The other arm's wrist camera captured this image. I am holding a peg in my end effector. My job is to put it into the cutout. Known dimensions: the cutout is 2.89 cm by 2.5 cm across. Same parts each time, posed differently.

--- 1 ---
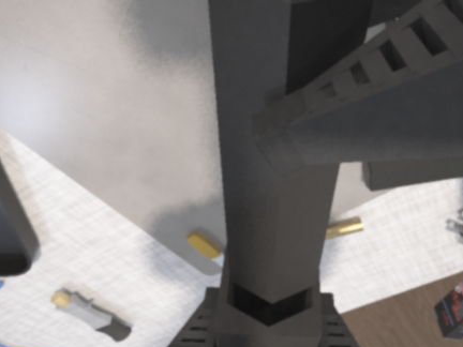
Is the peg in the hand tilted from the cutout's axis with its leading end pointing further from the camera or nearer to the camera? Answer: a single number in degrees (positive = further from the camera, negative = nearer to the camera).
0

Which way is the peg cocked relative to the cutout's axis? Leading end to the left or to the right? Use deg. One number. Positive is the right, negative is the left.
0

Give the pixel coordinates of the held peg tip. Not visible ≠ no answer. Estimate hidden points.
[273, 265]

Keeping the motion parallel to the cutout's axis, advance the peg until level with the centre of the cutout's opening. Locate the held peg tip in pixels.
[272, 285]

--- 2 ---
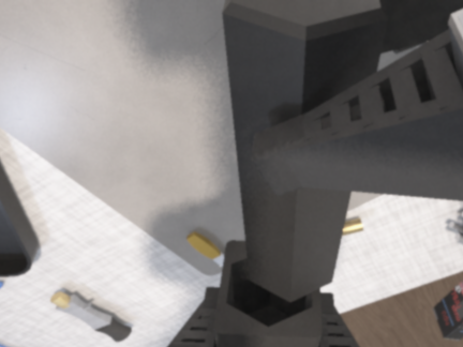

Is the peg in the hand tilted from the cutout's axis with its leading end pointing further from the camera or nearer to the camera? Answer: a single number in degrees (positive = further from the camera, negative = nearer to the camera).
4

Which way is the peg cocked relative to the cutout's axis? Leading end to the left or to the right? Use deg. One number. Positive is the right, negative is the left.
2

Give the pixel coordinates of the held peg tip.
[291, 263]

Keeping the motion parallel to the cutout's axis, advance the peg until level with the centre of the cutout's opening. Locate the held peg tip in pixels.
[289, 278]

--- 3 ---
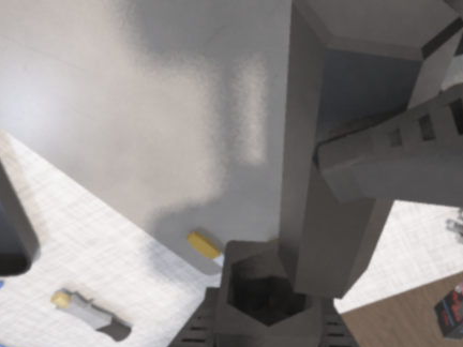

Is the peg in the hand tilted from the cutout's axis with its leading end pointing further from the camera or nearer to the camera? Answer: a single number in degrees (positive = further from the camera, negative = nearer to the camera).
5

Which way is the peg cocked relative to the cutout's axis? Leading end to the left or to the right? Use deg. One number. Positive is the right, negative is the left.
0

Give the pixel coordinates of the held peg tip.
[321, 263]

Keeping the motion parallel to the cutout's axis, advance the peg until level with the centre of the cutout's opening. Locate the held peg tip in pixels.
[319, 275]

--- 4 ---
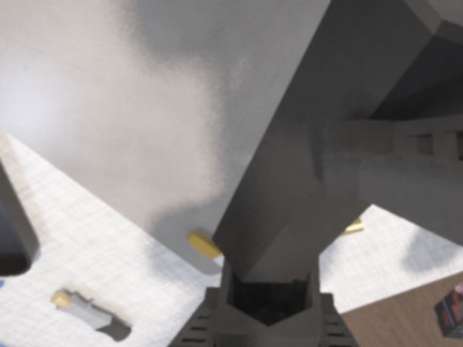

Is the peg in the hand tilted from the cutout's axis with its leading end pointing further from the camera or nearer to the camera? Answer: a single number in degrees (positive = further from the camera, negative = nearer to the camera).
11

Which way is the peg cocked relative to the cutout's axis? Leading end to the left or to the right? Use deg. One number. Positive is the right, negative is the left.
-19

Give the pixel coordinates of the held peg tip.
[260, 243]

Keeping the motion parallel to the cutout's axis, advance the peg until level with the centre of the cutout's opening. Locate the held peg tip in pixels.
[259, 283]

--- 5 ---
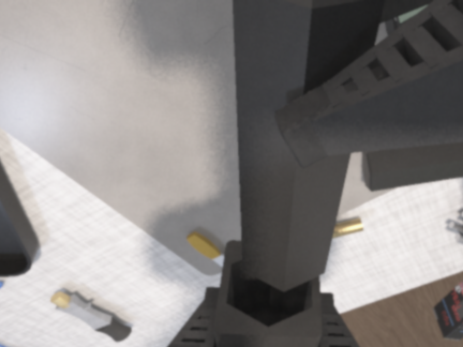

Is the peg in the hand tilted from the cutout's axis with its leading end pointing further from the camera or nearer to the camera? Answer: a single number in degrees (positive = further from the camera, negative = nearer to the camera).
0

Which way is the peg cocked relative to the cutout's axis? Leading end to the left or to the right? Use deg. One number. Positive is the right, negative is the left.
0

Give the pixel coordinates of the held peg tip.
[283, 256]

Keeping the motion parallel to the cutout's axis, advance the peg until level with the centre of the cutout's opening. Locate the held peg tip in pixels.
[282, 271]

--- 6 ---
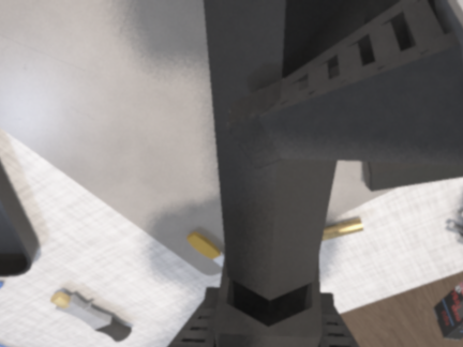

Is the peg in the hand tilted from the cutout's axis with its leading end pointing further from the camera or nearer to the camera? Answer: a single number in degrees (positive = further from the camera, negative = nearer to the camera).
0

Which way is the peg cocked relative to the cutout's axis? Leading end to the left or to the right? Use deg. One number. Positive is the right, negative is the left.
0

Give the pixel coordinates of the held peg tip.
[271, 262]

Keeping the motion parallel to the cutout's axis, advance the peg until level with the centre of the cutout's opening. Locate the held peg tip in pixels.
[270, 284]

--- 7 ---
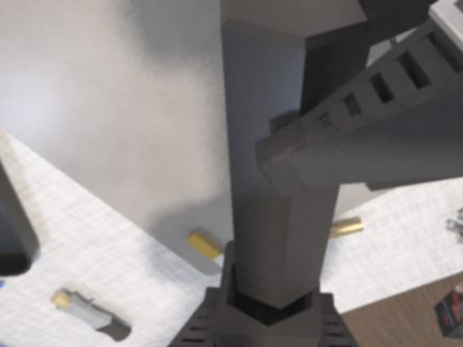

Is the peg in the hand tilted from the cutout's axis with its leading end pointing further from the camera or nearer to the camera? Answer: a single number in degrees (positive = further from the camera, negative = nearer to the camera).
1

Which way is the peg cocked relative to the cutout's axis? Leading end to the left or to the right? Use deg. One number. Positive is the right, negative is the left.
0

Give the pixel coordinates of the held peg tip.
[275, 272]

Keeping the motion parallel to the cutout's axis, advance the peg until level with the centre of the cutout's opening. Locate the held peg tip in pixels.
[275, 280]

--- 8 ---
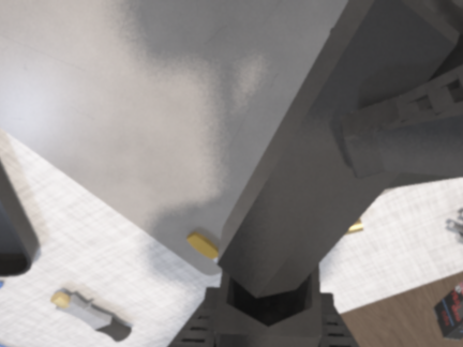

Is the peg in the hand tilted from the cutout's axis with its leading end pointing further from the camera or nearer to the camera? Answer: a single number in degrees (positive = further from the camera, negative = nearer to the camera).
-1

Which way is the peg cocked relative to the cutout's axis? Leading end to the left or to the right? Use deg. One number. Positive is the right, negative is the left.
-23

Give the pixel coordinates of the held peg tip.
[257, 260]

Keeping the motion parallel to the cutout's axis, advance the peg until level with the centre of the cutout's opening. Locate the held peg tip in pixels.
[257, 283]
